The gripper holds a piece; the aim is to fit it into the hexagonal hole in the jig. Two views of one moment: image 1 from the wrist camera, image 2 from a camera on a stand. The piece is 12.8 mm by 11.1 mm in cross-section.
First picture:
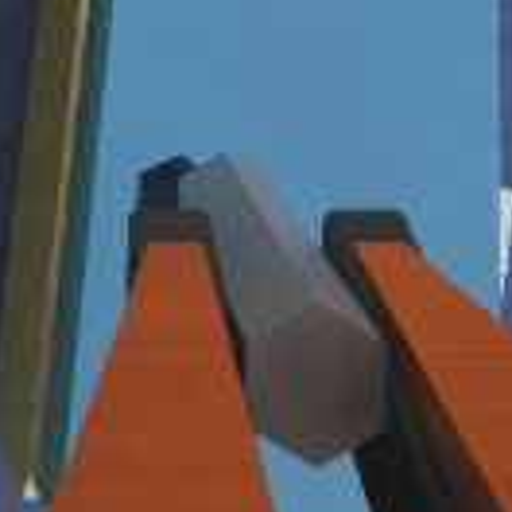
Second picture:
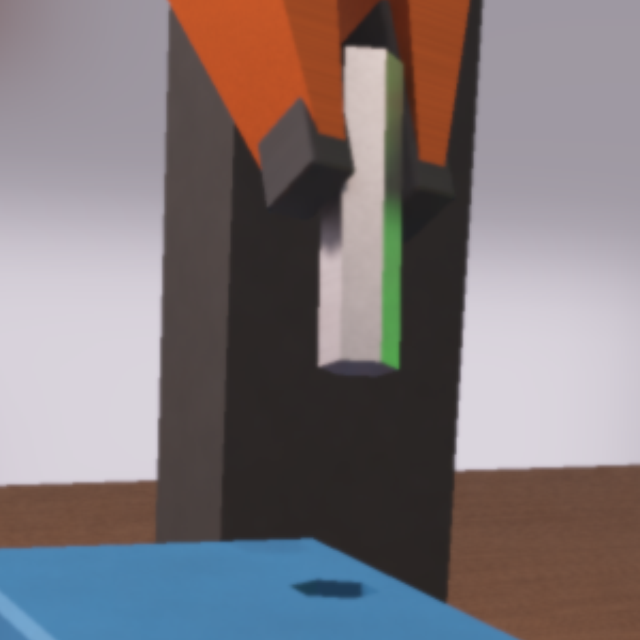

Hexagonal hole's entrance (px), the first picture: [178, 204]
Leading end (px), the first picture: [224, 204]
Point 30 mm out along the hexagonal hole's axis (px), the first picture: [232, 201]
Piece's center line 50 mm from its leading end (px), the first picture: [313, 380]
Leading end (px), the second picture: [358, 368]
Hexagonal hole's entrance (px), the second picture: [334, 588]
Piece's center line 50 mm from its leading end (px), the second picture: [363, 67]
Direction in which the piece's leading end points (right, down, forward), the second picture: [0.00, 0.99, -0.10]
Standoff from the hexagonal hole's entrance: 36.0 mm
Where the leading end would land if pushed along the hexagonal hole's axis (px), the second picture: [348, 587]
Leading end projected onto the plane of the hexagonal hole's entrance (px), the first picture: [159, 207]
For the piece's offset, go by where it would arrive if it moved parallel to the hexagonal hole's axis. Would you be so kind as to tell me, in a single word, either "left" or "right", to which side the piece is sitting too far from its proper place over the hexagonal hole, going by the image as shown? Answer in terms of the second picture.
right
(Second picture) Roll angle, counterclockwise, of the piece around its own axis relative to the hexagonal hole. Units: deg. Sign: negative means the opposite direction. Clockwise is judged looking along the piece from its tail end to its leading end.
8.1
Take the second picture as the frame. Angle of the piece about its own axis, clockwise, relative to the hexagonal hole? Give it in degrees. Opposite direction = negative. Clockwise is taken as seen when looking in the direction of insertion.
-8.1
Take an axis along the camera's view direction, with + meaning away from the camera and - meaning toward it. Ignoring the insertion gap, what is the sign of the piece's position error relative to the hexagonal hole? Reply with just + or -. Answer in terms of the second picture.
+
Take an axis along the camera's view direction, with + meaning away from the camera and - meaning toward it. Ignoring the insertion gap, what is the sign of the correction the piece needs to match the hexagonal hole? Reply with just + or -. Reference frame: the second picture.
-
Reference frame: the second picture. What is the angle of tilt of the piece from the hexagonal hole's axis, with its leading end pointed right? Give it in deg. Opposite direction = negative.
1.7
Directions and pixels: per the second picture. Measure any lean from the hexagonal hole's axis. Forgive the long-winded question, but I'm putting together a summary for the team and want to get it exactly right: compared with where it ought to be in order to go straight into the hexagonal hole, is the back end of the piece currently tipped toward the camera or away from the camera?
Away
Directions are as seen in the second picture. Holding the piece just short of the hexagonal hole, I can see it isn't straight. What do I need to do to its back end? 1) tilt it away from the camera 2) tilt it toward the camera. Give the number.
2
